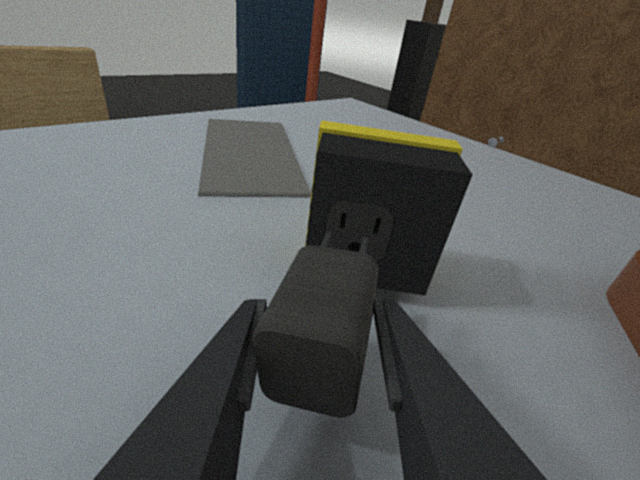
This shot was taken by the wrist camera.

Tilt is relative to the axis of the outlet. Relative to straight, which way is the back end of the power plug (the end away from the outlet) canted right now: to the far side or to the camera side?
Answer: Camera side
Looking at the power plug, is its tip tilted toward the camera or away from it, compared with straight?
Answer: away
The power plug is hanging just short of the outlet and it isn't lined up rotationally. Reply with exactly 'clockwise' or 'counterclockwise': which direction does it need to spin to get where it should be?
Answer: clockwise
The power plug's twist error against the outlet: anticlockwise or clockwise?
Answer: The twist error is anticlockwise.
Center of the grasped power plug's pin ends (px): (346,254)
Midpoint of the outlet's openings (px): (357,234)
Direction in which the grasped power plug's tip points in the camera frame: [0.25, -0.52, 0.82]
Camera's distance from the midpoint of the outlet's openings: 13.3 cm
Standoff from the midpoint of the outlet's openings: 11.0 mm
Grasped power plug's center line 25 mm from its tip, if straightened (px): (343,303)
